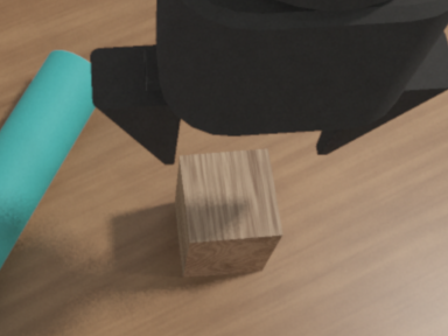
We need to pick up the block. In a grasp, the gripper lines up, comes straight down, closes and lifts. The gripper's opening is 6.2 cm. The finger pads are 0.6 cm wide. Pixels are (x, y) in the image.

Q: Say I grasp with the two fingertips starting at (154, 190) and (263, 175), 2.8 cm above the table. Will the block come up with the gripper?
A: Yes
